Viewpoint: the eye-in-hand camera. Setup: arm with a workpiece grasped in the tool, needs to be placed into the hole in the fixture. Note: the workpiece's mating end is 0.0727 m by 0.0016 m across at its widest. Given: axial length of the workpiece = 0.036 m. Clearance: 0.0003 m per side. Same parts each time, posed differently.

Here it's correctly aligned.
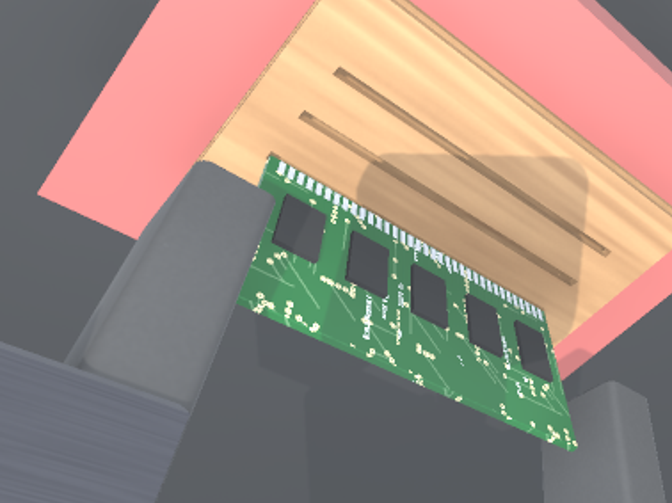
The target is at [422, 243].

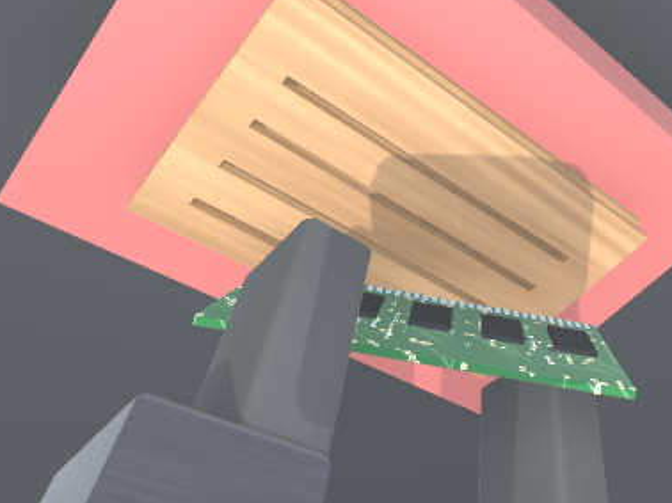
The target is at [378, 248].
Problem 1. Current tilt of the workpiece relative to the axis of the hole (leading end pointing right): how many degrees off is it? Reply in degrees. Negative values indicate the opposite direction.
5.6

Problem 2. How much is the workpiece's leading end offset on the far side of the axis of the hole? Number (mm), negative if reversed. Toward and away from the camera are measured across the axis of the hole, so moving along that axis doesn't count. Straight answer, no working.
9.1
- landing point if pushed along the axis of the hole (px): [432, 279]
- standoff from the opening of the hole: 6.6 mm

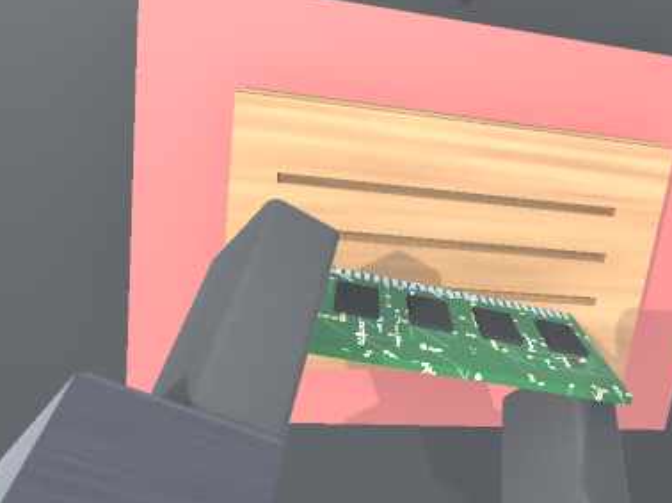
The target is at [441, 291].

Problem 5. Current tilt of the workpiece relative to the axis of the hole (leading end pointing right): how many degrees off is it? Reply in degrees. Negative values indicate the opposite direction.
-1.7

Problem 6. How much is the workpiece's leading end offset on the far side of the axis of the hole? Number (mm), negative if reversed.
-2.4
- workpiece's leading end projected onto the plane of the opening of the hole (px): [419, 286]
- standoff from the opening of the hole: 0.4 mm

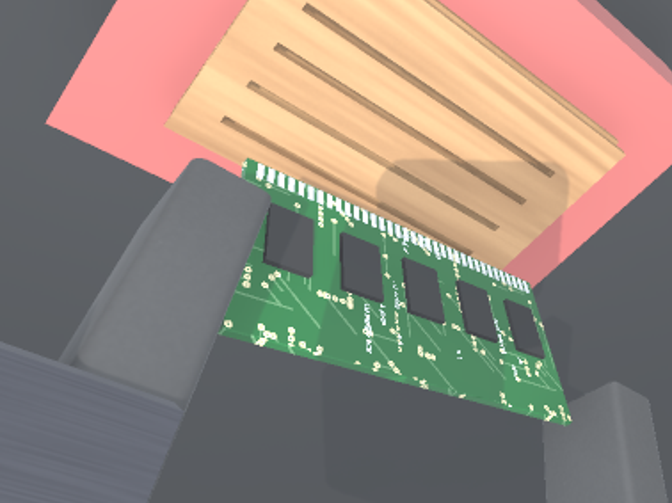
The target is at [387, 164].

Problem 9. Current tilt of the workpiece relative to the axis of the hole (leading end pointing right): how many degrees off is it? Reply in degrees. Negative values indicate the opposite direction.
-4.3

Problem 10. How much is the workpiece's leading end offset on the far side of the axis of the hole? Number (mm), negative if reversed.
-1.4
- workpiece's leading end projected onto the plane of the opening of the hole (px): [406, 159]
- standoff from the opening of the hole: 27.2 mm

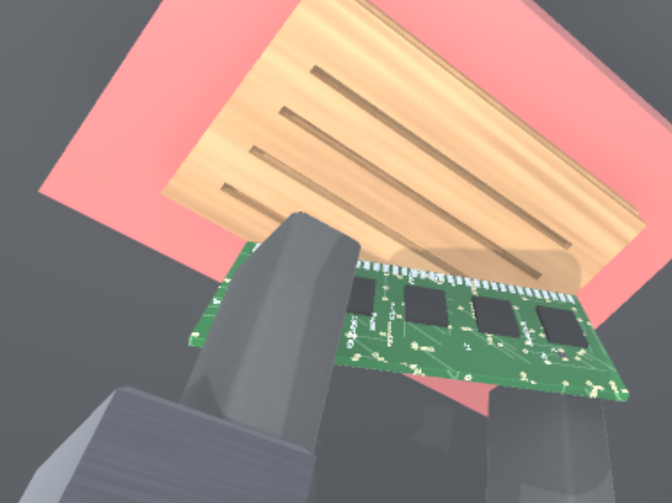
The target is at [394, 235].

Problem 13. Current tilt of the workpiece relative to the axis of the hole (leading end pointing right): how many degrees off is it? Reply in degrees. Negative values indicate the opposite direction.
-0.2

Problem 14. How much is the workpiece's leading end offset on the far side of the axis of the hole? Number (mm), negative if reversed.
2.2
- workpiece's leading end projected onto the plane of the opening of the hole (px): [419, 243]
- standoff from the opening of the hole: 11.6 mm

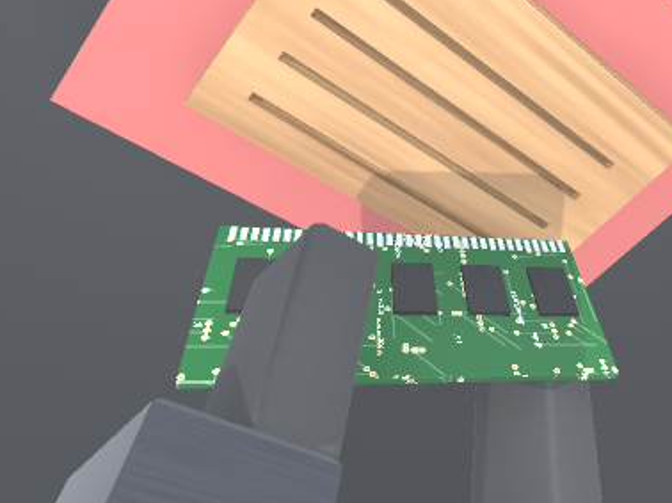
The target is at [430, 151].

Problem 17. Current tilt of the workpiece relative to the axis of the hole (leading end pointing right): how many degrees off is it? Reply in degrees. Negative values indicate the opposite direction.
-2.3

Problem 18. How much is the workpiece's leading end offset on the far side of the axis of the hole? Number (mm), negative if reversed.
12.3
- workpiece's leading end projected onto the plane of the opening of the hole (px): [405, 198]
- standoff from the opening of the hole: 13.5 mm

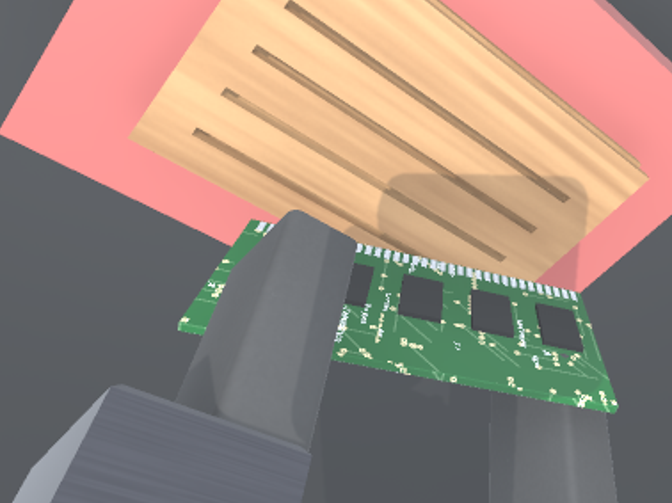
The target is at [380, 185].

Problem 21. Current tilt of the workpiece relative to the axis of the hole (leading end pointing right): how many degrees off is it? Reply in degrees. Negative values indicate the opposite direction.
4.2

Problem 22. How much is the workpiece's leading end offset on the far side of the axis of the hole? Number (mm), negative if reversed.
12.1
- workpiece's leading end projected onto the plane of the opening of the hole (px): [421, 229]
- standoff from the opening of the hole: 10.7 mm

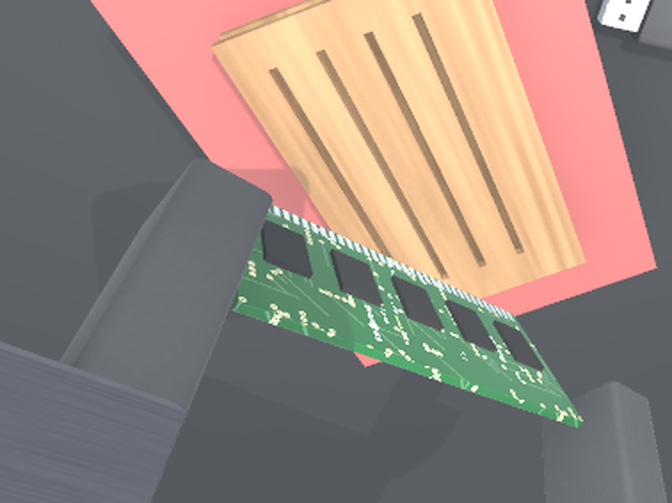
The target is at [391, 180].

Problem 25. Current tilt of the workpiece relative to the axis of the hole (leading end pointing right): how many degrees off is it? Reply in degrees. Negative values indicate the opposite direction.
-14.5

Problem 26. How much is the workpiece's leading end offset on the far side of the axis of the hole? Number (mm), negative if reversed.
2.8
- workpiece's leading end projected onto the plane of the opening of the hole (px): [394, 189]
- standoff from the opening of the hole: 27.2 mm
